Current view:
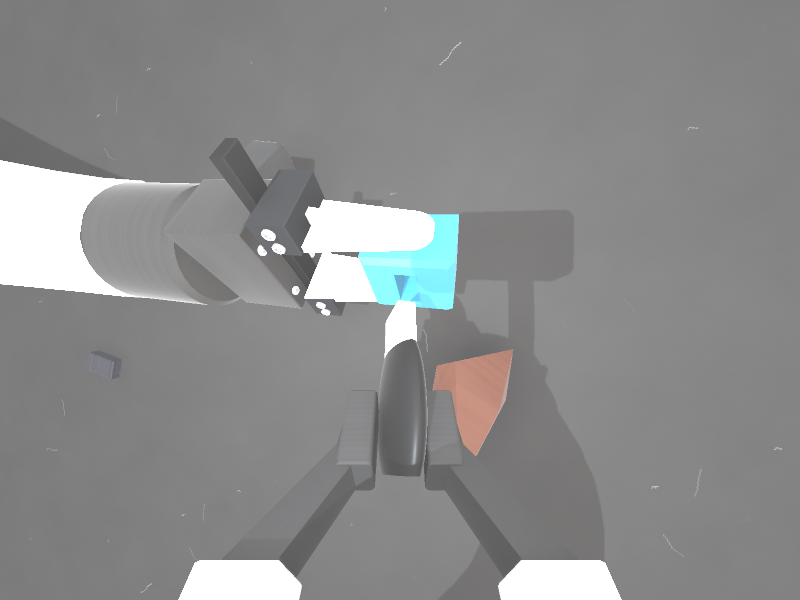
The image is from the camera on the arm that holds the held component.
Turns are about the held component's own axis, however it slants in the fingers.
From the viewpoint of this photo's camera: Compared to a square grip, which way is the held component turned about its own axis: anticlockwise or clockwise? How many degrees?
17° clockwise
